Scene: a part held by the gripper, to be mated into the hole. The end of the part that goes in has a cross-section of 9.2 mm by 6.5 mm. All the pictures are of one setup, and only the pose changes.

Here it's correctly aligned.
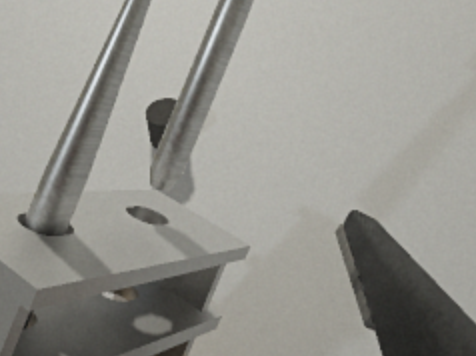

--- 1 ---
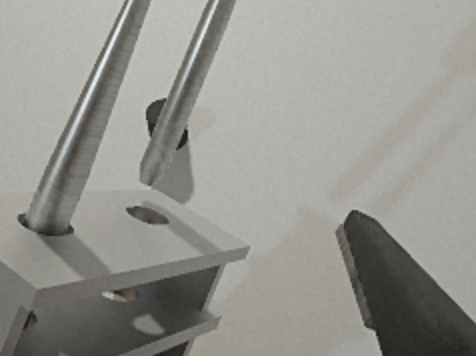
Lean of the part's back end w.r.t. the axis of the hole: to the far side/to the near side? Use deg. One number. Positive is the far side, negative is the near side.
0
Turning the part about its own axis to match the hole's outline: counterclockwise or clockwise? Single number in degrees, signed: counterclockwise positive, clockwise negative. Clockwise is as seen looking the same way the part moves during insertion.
-19
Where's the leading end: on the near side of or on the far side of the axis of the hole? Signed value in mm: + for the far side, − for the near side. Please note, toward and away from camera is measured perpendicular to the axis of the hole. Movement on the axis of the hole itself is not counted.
11.3
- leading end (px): (147, 182)
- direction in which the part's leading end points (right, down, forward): [-0.38, 0.92, 0.01]

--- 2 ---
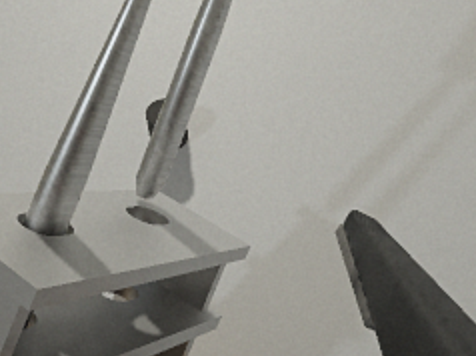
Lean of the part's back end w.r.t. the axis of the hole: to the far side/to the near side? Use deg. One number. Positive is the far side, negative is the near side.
-1
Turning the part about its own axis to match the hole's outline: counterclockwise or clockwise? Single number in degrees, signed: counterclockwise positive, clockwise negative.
-9
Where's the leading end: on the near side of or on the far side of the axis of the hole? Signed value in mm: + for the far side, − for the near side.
9.1
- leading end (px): (144, 195)
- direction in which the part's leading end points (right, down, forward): [-0.35, 0.94, 0.02]

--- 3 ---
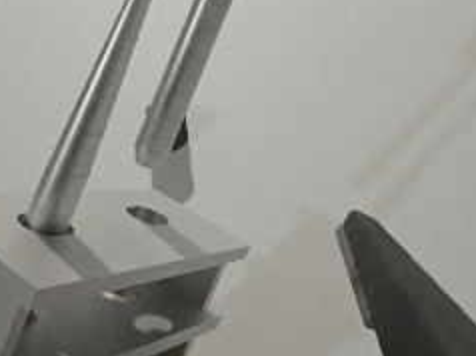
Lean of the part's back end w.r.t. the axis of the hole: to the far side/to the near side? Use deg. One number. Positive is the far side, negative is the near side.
0
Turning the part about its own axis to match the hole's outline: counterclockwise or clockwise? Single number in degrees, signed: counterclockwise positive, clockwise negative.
21
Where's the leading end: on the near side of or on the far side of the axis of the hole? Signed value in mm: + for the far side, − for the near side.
3.7
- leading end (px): (145, 165)
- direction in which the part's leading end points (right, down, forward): [-0.38, 0.92, 0.01]
